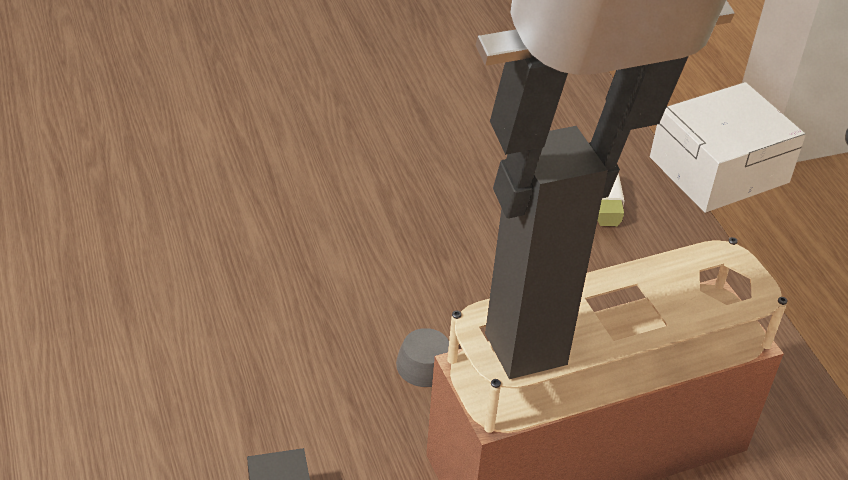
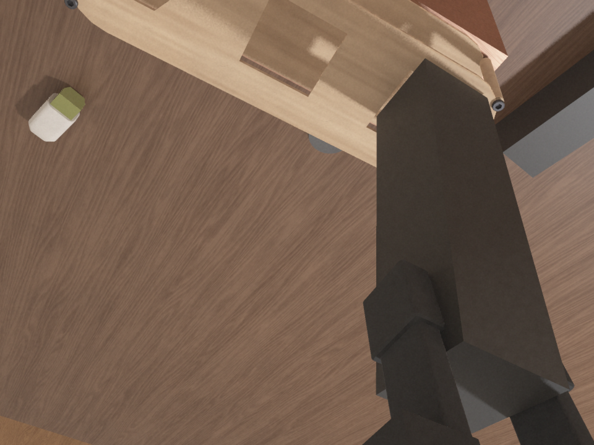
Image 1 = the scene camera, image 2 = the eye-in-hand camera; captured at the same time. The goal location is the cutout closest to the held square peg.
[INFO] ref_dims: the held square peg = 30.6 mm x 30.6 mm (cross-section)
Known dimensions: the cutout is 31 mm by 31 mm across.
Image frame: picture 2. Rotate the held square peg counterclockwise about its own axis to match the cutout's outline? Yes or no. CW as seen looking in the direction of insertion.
Yes

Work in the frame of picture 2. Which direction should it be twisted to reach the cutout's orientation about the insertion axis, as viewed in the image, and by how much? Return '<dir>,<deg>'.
counterclockwise,2

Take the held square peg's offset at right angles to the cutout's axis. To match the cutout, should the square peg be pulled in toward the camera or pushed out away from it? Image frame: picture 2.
Pushed out

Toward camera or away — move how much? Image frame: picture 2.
4.7 mm away from the camera.

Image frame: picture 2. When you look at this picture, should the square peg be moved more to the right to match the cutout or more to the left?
left
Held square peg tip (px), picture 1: [525, 349]
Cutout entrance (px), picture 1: [520, 340]
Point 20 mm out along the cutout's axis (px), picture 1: [524, 313]
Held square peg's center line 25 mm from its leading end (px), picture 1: [531, 313]
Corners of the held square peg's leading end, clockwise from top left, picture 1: [484, 333], [541, 319], [567, 364], [509, 379]
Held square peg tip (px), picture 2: [430, 107]
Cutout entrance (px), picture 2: [418, 116]
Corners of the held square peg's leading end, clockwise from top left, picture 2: [425, 58], [487, 97], [435, 150], [376, 116]
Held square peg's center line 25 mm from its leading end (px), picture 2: [435, 144]
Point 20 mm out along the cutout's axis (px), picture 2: [421, 146]
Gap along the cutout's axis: 1.7 mm
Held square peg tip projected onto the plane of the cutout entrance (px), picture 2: [430, 105]
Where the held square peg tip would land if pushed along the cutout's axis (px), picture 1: [525, 351]

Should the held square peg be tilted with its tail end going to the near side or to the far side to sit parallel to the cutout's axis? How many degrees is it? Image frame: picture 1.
0 degrees

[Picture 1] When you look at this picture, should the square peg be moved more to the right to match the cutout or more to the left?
left

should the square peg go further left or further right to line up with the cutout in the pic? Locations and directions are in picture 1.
further left
